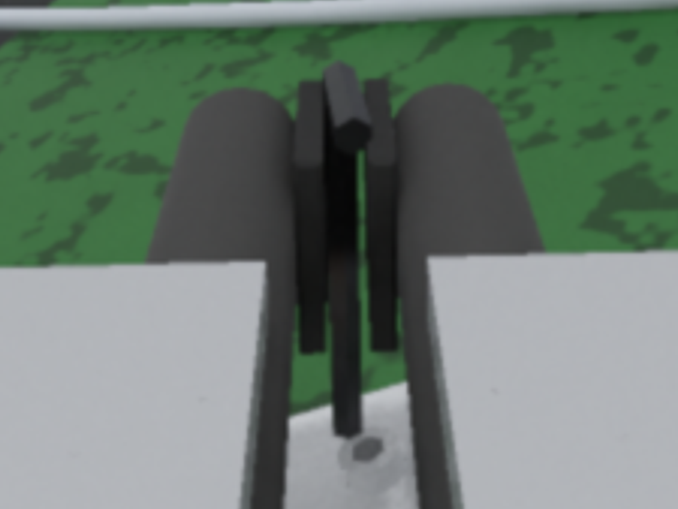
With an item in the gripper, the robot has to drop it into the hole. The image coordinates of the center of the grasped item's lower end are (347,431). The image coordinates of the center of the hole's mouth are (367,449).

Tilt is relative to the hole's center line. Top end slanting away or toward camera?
away
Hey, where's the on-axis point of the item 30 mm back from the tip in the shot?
(341,153)
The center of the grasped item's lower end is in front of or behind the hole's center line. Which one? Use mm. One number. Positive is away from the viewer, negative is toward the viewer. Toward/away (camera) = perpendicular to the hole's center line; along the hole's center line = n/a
+2.3
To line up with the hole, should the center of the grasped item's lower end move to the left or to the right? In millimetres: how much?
right, 1.2 mm
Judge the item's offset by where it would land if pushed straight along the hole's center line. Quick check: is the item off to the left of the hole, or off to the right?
It's off to the left.
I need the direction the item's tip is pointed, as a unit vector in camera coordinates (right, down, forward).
[0.01, 0.95, 0.31]
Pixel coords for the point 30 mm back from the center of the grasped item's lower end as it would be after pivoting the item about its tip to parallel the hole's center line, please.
(247,189)
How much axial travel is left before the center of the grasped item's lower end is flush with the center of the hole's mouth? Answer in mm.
1.2 mm
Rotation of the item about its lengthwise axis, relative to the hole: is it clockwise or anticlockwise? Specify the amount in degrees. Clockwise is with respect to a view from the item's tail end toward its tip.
Can't tell exactly from this view: probably between 17° clockwise and 13° anticlockwise. A closer look or another angle would help.
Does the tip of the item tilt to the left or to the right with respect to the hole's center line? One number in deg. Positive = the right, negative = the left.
-18
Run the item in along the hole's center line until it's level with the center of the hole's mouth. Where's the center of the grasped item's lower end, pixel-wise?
(350,440)
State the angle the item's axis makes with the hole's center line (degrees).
18°
